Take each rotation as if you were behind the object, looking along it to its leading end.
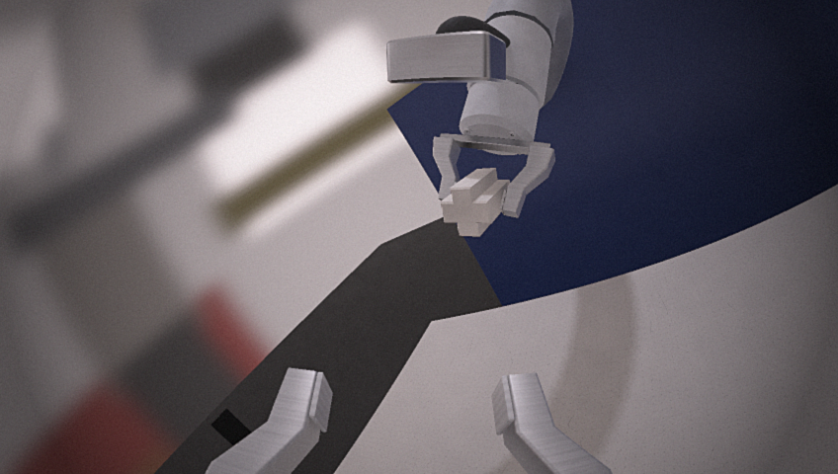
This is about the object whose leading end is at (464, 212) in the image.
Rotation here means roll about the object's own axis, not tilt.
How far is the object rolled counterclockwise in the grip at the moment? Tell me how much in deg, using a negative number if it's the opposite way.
-11
